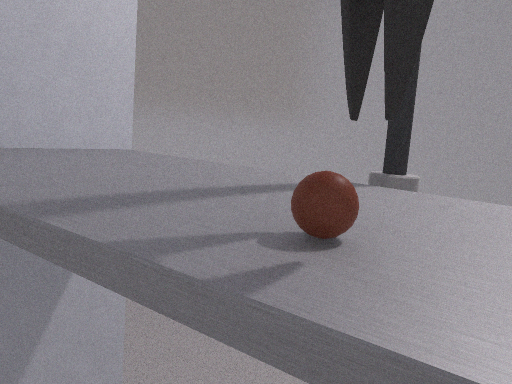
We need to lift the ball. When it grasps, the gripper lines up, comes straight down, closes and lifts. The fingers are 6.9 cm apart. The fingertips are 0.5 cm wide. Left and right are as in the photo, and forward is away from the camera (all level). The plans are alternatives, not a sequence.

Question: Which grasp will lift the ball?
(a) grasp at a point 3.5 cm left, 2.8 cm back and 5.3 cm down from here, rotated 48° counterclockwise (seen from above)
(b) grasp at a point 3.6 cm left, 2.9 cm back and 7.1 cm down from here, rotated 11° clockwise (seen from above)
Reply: (b)
